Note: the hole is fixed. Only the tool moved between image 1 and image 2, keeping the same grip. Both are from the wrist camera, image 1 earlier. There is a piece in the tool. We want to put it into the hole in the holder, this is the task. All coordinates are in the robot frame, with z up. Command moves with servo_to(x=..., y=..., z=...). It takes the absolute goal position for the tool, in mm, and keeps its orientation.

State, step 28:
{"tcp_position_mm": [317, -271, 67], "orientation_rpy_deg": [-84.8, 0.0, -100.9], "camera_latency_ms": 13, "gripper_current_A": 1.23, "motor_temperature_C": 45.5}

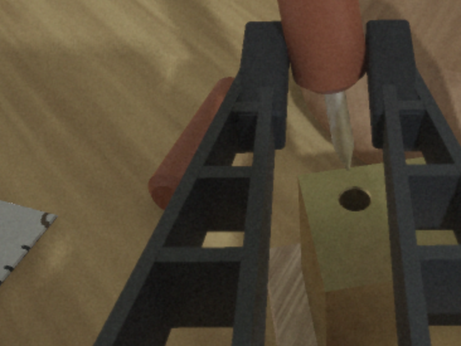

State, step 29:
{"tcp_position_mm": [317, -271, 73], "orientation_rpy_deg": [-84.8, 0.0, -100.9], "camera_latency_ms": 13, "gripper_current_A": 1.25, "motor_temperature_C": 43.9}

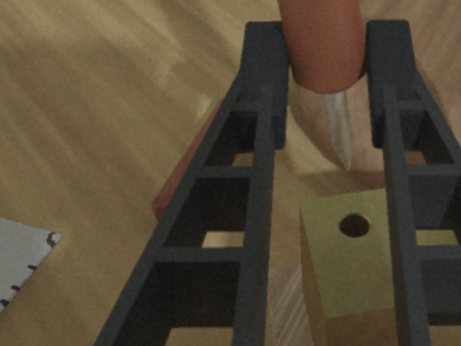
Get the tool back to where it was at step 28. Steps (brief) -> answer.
Now at [317, -271, 73]
Move by [0, 0, -6]
x: 317 + 0 = 317
y: -271 + 0 = -271
z: 73 - 6 = 67
Answer: servo_to(x=317, y=-271, z=67)
